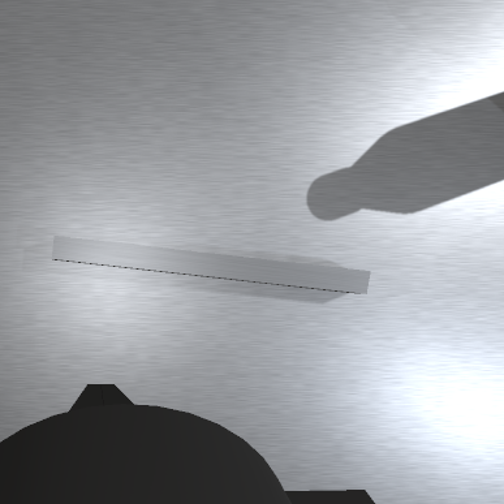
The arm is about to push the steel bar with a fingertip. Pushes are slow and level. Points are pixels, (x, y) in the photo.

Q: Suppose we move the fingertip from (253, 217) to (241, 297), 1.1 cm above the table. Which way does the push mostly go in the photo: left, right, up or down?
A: down

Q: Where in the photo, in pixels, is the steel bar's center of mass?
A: (207, 265)

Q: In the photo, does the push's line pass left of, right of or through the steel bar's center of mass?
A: Right of it

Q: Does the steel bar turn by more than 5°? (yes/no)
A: yes
